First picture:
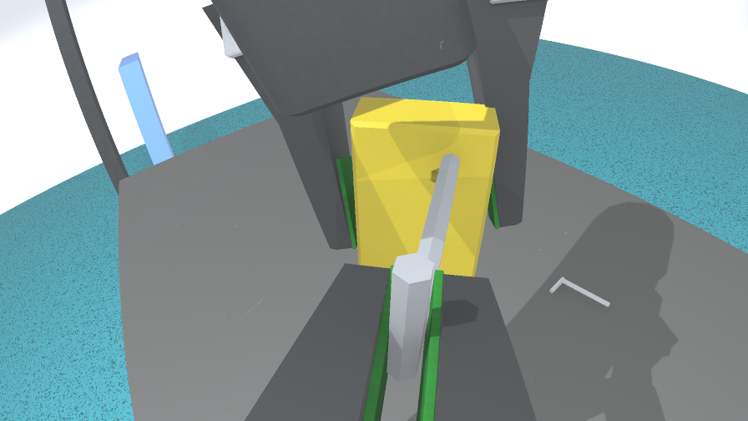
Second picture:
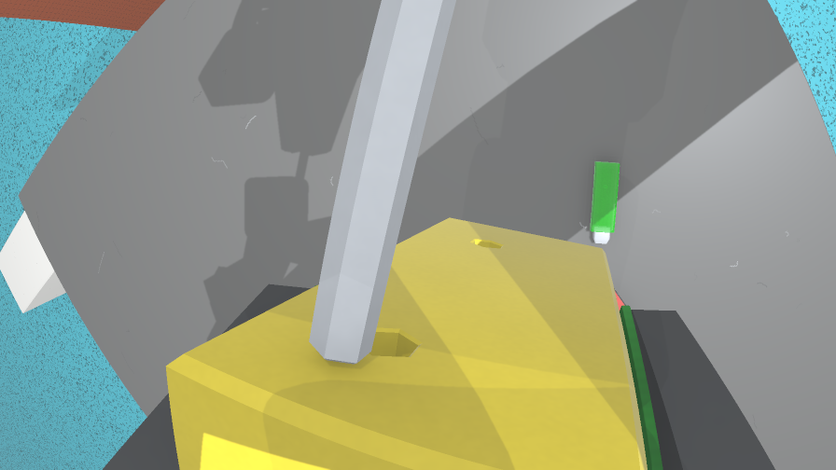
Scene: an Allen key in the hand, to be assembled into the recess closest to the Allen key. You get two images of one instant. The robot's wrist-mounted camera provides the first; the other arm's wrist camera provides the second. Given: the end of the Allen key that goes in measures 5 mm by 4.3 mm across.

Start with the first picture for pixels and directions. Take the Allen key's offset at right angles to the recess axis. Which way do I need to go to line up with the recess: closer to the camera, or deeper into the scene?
Deeper into the scene.
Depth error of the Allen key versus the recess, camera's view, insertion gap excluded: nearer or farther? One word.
nearer
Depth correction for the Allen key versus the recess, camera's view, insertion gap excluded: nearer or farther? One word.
farther
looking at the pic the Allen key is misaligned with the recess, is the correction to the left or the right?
to the left
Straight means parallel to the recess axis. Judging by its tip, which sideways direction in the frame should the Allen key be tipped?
Left
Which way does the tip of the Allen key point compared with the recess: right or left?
Right
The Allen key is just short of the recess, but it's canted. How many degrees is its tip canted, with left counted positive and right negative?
-6.2°
